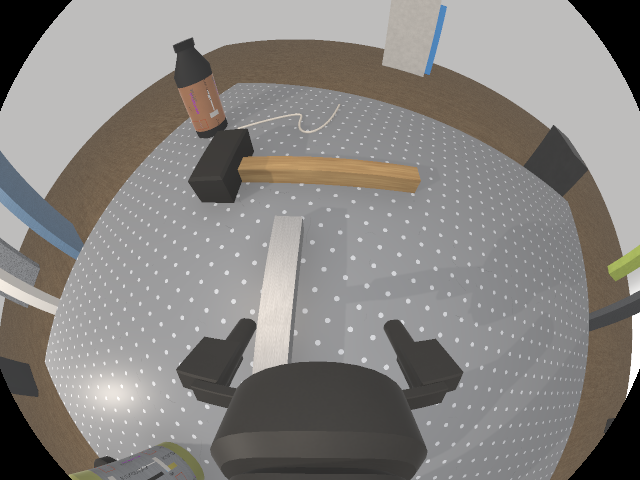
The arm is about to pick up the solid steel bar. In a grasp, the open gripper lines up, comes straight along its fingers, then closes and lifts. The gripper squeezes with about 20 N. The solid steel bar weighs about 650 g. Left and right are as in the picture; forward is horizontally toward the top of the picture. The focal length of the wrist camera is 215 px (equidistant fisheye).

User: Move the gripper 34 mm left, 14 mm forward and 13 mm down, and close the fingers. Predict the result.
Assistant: It's held firmly, and lifts cleanly.

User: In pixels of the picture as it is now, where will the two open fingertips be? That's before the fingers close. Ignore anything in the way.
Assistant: (223, 306) and (333, 312)

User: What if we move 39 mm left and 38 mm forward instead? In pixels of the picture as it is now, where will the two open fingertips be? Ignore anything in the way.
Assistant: (215, 272) and (327, 276)
